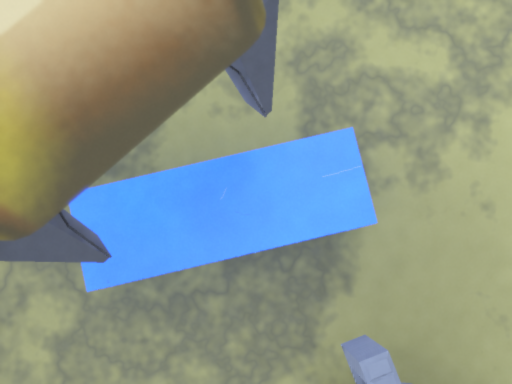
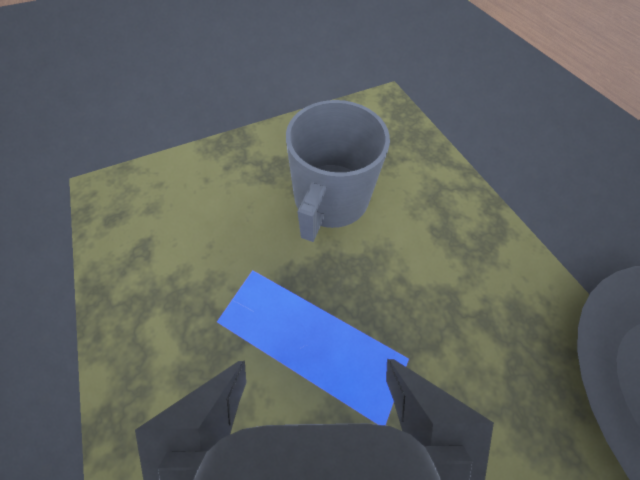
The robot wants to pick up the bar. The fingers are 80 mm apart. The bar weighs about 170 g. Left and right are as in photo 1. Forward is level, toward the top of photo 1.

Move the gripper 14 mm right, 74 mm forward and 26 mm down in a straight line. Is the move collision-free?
Yes
